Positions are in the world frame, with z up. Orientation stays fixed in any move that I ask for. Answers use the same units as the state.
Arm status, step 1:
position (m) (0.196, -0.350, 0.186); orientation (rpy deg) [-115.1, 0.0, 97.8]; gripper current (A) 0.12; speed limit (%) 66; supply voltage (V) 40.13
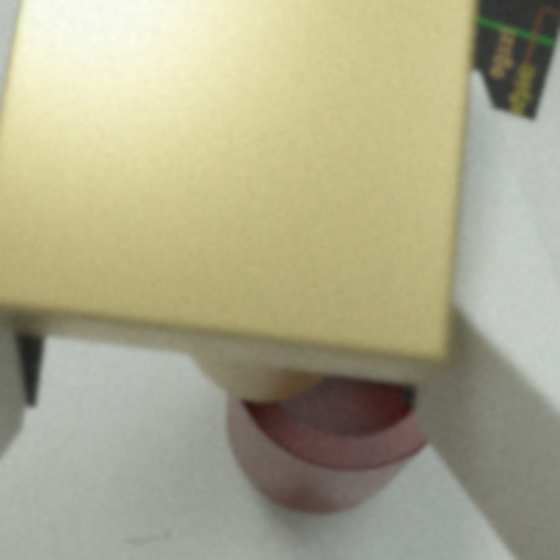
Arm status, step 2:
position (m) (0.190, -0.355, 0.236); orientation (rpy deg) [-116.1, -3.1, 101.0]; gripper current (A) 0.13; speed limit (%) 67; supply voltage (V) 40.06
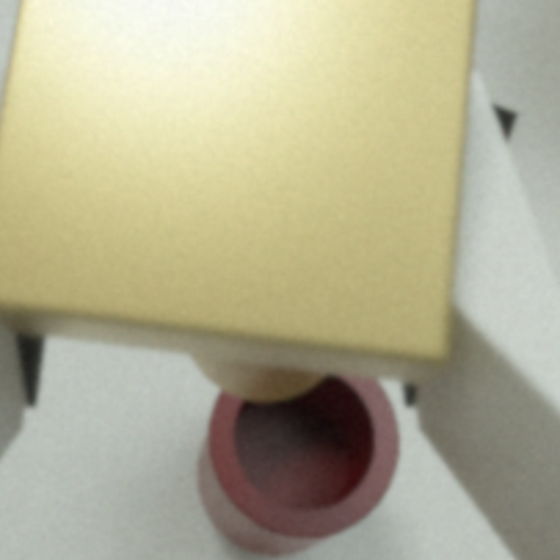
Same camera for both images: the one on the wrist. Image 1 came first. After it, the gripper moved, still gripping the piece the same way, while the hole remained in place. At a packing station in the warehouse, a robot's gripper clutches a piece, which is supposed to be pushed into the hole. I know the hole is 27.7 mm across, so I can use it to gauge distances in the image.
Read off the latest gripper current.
0.13 A
